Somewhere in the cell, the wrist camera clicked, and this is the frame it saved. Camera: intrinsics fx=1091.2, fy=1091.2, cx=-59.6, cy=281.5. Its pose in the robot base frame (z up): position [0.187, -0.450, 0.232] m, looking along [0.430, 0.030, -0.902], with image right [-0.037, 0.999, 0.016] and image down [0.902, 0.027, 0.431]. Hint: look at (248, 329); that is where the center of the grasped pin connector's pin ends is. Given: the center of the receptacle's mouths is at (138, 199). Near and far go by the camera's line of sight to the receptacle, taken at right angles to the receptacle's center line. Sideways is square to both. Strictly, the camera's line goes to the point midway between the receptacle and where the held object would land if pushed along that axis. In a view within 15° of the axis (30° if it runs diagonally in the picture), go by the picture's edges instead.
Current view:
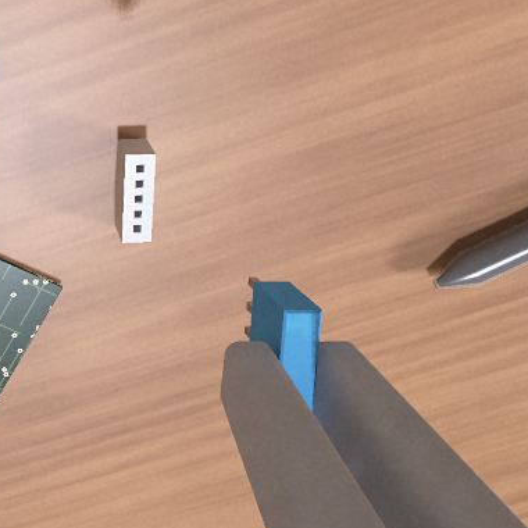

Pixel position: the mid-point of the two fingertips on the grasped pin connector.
(284, 369)
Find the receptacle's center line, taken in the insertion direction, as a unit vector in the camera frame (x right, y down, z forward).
[-0.02, -0.43, 0.90]
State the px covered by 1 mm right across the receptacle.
4.7
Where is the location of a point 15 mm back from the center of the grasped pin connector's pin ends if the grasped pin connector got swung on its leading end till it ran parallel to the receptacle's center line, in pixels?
(280, 385)
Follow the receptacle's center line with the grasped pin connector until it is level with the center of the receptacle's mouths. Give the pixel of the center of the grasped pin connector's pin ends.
(136, 134)
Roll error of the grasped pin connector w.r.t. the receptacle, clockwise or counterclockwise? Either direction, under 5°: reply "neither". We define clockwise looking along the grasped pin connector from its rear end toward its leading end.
neither
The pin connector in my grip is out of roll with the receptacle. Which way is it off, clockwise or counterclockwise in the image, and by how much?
Clockwise, by 2°.
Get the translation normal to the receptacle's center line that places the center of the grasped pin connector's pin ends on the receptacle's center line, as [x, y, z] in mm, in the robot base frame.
[14.6, 2.1, 0.0]
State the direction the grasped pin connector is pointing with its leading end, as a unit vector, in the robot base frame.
[0.19, 0.03, -0.98]
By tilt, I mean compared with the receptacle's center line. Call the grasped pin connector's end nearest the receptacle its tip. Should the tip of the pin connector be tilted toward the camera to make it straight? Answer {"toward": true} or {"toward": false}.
{"toward": true}
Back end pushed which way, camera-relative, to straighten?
Away from the camera.
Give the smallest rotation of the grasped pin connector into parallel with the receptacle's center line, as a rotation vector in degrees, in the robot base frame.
[-2, 11, 0]
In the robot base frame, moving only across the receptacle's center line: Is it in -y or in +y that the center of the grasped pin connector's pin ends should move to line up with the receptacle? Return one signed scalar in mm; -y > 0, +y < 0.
-2.1
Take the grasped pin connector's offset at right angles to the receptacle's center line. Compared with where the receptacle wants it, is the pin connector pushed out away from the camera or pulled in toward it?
Pulled in
